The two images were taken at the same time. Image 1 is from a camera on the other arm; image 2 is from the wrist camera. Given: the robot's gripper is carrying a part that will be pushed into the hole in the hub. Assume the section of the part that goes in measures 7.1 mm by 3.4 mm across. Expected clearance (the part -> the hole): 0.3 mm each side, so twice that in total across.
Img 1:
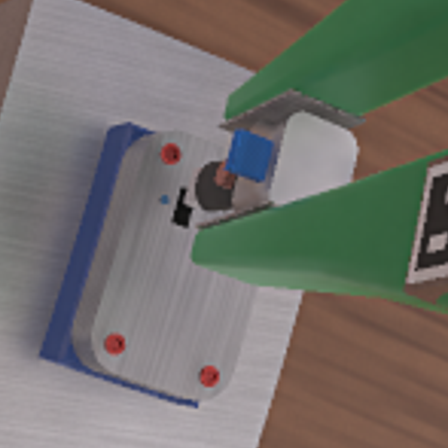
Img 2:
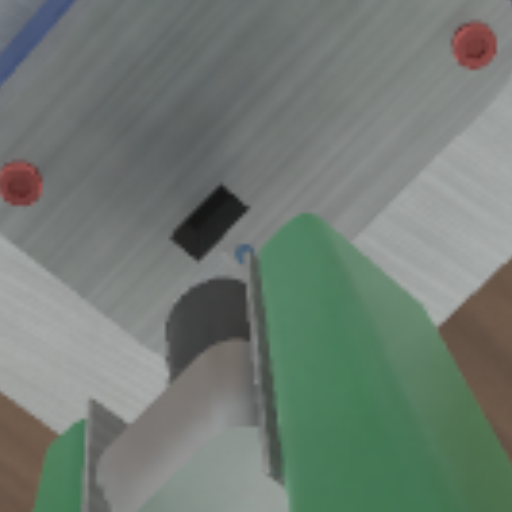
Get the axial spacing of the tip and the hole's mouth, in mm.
7.0 mm

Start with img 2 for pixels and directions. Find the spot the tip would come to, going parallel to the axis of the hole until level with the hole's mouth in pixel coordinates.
(207, 255)

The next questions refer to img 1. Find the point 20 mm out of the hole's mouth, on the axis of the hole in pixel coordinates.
(231, 202)

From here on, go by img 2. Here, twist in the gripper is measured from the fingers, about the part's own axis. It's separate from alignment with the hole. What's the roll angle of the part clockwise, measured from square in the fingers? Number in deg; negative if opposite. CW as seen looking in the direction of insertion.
-0.6

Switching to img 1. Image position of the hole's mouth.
(184, 207)

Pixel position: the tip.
(194, 189)

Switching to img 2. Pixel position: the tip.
(210, 285)

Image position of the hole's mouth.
(209, 223)

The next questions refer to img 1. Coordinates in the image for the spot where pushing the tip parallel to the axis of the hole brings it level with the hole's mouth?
(178, 191)

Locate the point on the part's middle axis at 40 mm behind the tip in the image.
(300, 174)

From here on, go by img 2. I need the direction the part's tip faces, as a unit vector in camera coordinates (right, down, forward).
[-0.12, -0.52, 0.84]

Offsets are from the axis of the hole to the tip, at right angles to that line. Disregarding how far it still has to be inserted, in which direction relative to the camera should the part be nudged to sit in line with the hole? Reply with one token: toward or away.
toward

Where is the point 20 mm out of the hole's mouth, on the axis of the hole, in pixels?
(218, 313)

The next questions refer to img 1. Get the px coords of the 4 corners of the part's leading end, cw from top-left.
(192, 168), (206, 174), (197, 209), (182, 203)

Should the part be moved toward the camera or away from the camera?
away from the camera
